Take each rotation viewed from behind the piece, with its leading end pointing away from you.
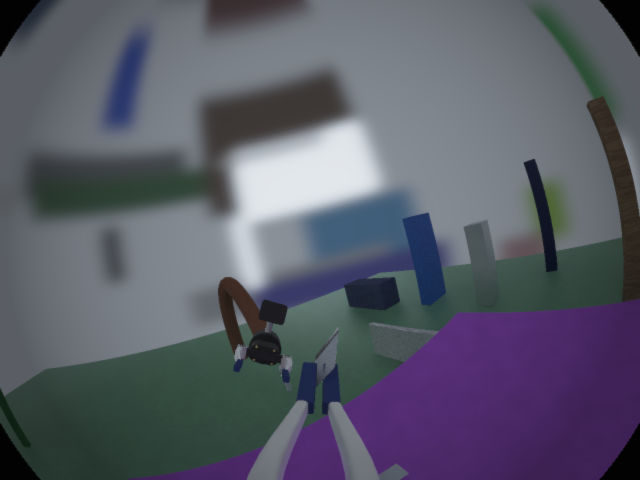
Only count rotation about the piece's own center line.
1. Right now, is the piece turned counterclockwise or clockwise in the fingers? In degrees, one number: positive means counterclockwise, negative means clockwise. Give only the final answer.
-30.9

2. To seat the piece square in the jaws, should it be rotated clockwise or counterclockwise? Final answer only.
Counterclockwise
